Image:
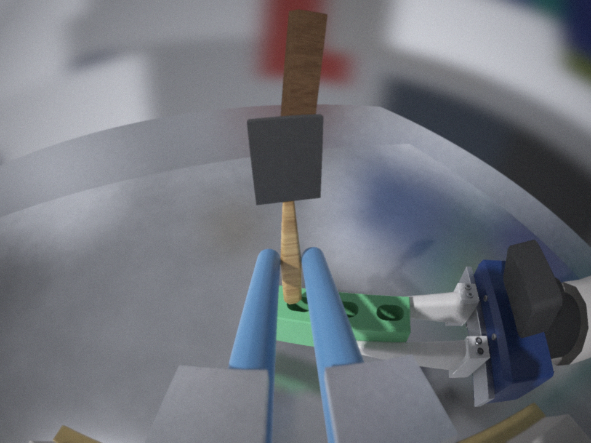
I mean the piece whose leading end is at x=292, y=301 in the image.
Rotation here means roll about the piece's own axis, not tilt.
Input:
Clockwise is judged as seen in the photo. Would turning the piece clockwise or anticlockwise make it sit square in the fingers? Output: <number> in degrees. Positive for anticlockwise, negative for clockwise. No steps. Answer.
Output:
-7
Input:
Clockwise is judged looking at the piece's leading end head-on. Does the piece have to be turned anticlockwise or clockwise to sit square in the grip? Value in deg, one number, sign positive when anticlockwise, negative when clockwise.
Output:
7
